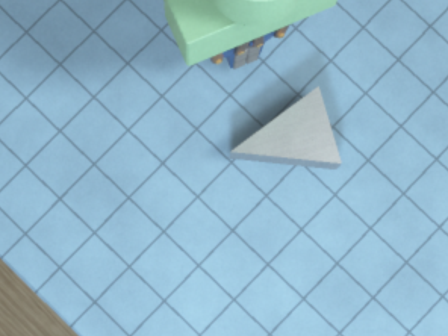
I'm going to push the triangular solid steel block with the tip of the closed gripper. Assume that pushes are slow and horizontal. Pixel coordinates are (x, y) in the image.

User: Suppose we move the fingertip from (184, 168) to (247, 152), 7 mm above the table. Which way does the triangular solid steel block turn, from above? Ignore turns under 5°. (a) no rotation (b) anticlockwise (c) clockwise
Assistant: a
